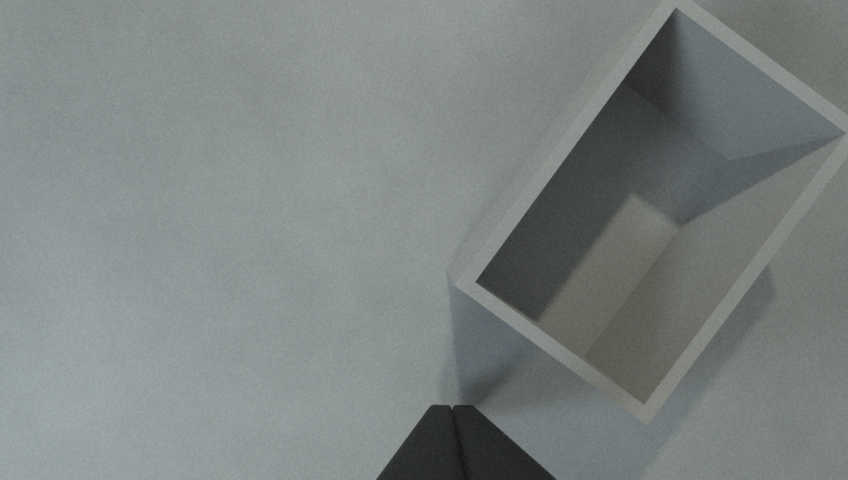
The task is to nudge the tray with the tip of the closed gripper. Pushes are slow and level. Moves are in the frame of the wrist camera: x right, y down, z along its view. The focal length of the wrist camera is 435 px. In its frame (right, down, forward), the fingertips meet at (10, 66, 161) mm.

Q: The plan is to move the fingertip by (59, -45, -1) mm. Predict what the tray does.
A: It slides, and turns counterclockwise by about 30° (seen from above).

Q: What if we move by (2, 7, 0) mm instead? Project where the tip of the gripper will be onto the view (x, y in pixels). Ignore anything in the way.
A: (455, 437)

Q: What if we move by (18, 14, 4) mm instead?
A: (499, 451)
